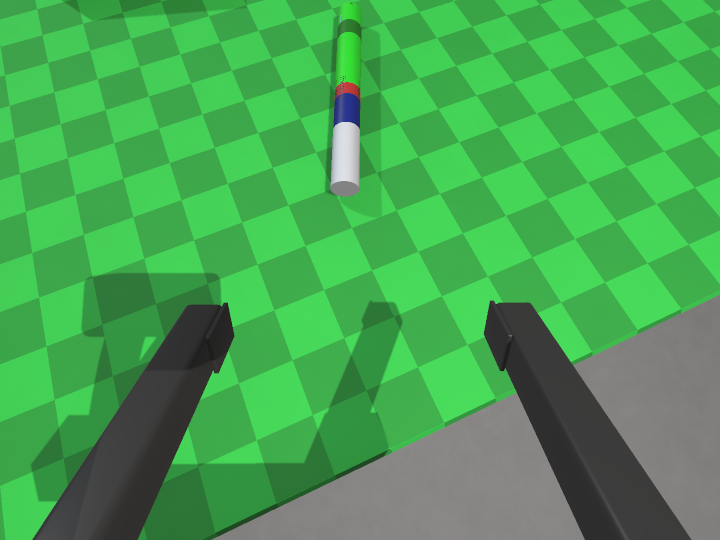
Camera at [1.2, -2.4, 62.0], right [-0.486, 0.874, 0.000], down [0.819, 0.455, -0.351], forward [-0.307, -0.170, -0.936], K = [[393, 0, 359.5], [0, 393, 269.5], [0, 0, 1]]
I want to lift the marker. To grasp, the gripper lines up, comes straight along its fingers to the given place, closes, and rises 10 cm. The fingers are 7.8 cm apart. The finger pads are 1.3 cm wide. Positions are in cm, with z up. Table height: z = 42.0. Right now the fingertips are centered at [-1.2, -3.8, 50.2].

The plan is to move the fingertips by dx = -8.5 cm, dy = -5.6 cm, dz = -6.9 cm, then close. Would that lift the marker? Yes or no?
Yes

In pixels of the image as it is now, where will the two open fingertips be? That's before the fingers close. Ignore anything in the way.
[276, 170] and [415, 169]

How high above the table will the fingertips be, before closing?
1.3 cm

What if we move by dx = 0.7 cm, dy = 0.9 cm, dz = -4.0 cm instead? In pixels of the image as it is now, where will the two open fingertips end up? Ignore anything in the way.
[270, 369] and [469, 367]

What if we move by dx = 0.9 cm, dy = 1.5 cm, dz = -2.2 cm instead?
[270, 376] and [496, 374]

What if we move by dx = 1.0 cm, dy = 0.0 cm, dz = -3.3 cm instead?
[243, 362] and [451, 361]

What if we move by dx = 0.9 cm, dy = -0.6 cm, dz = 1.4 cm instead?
[177, 327] and [468, 324]
